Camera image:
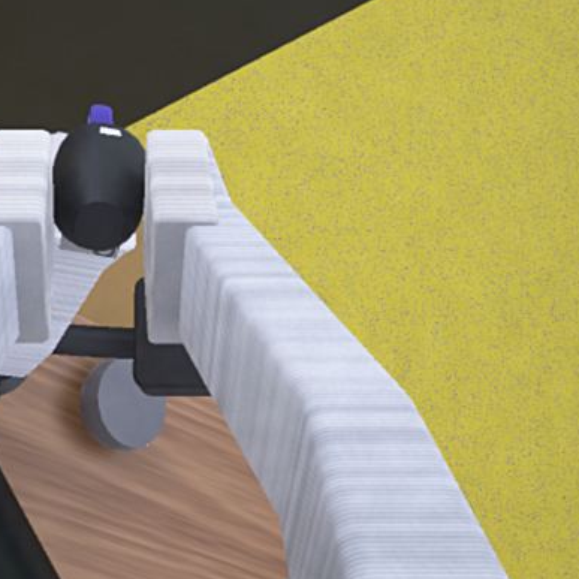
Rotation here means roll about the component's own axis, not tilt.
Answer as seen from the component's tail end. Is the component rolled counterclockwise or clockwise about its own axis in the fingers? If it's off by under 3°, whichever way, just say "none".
Clockwise
